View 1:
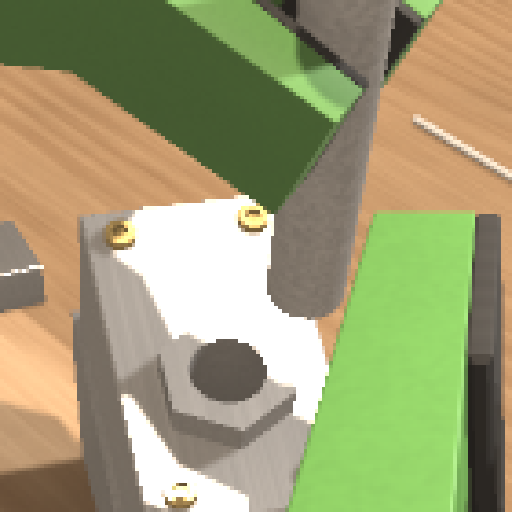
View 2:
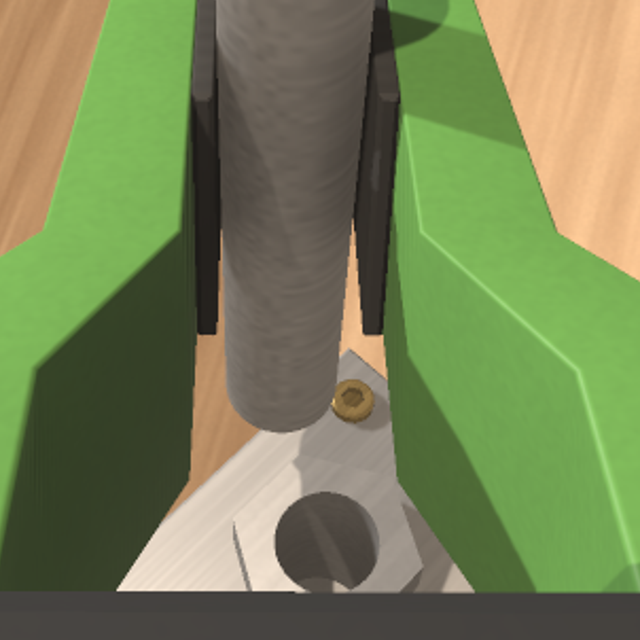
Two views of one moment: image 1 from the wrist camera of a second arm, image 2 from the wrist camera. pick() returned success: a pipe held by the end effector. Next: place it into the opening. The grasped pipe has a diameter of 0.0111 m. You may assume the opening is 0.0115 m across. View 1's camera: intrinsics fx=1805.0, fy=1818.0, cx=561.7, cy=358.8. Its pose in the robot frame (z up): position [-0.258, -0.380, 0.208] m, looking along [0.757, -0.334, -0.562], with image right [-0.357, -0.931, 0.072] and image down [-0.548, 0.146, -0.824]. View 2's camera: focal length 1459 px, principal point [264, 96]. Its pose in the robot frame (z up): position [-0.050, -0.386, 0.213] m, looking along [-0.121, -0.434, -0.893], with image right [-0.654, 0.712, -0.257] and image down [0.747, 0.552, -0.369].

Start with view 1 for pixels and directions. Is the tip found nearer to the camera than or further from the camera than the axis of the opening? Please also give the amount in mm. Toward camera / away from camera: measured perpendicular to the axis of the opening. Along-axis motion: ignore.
further, 1.1 mm

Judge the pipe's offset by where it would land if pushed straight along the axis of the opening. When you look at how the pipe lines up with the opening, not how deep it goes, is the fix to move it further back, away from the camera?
No

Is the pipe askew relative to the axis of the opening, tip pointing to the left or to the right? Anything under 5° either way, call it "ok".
ok

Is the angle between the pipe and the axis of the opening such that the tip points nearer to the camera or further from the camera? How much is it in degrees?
0°

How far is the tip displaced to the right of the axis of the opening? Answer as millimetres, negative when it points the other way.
9.6

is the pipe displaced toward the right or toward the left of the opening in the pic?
toward the right

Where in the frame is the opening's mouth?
[228, 370]

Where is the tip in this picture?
[305, 287]

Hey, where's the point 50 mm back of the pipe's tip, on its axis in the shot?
[342, 36]

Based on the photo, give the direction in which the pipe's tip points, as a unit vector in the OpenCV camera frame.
[-0.20, 0.56, 0.81]

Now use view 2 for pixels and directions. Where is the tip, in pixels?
[281, 381]

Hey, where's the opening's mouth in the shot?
[327, 542]

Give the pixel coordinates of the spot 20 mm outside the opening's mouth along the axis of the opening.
[335, 463]

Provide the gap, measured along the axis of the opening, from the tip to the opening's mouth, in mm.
21.5 mm

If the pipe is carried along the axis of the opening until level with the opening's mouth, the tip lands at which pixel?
[277, 472]

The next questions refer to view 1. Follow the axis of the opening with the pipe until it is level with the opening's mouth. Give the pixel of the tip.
[293, 372]
